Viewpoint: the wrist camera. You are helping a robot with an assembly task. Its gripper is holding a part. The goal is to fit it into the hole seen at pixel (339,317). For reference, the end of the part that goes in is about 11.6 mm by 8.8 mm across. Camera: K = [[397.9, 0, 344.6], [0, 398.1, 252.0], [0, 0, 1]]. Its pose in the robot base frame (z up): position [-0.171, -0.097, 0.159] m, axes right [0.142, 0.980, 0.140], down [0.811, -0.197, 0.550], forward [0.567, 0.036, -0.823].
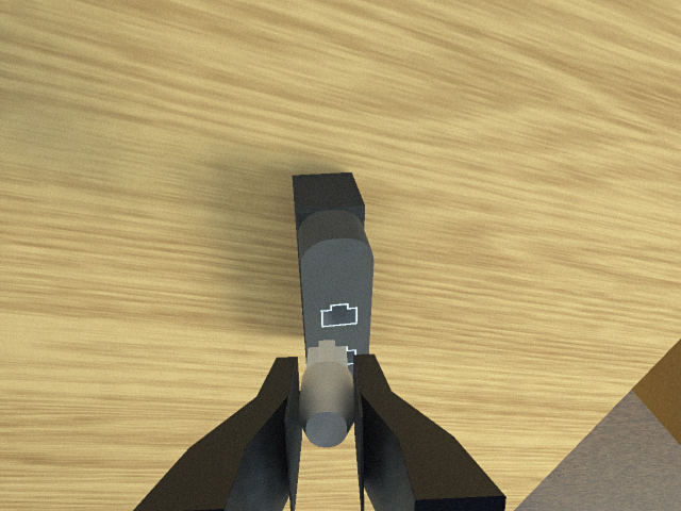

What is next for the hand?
Swing the part's rear end 4 deg right and 20 deg away from the camera, pivoting on its tip. Move the part 5.9 mm right and 4.8 mm away from the camera. Then push it straight in.
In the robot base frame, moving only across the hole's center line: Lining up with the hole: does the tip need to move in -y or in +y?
+y
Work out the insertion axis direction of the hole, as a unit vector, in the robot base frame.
[0.00, 0.00, -1.00]
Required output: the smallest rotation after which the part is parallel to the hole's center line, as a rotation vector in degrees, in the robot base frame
[-3, 20, 0]
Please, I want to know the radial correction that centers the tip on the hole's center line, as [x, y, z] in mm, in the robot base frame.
[5.0, 5.7, 0.0]
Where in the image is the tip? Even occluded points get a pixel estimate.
[327, 356]
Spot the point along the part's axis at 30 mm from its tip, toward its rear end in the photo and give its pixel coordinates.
[326, 419]
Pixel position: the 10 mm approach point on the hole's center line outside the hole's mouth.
[343, 337]
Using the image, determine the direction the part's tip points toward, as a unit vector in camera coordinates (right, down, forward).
[-0.03, -0.25, 0.97]
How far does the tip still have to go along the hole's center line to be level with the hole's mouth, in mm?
21.2 mm
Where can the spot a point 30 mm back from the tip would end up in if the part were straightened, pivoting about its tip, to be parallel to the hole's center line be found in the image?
[340, 448]
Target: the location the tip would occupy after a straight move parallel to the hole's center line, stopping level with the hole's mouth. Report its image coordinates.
[321, 310]
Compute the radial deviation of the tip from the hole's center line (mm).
7.6 mm
